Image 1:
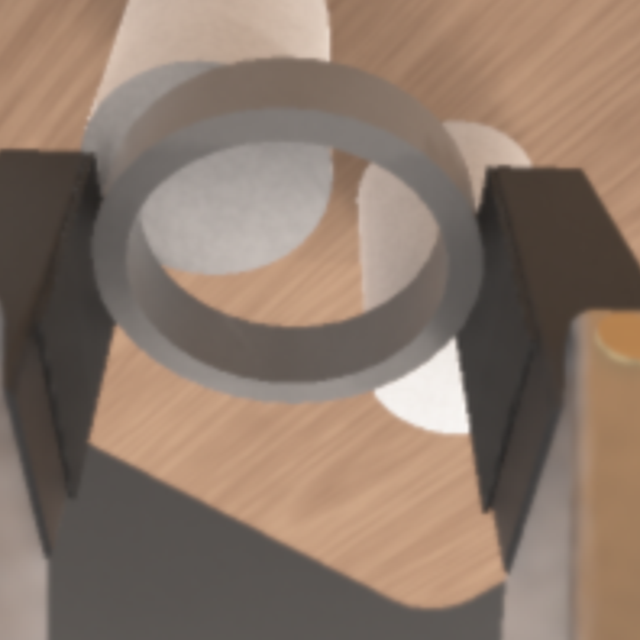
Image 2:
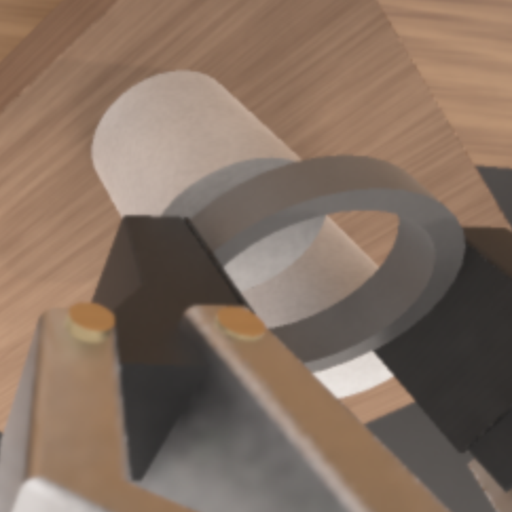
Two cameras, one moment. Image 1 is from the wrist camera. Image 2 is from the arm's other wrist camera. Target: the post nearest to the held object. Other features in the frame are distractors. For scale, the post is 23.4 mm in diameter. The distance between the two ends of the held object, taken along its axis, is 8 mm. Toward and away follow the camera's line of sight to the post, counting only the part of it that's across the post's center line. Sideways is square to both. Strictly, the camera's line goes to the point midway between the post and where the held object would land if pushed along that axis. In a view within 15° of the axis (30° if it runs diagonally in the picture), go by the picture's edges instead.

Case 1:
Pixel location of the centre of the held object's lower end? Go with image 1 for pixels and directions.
(289, 219)
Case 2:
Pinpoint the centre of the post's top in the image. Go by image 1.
(206, 176)
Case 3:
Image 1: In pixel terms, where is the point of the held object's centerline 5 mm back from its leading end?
(287, 254)
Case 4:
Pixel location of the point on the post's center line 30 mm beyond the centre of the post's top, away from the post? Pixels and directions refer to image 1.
(170, 416)
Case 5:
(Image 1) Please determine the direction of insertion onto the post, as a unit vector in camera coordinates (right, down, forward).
[0.02, -0.67, 0.74]
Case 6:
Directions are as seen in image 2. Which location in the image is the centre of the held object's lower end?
(281, 261)
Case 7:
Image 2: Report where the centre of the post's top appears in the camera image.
(234, 233)
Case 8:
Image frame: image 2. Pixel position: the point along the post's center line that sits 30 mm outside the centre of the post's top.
(355, 389)
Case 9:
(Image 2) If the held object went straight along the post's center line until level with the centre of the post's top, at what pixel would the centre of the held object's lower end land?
(277, 256)
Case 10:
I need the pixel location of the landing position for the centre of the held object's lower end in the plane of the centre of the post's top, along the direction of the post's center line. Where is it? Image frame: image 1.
(289, 212)
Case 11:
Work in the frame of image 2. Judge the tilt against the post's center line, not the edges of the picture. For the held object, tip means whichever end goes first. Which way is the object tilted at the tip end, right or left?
Right
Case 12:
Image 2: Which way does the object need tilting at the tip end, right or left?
Left
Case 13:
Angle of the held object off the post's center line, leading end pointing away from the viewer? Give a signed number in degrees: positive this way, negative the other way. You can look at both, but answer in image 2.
-1
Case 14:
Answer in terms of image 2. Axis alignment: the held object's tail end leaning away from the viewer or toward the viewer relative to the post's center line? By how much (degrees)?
away, 1°
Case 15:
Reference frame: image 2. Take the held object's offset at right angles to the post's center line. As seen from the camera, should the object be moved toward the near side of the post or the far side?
near
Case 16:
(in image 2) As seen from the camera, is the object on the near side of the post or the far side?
far
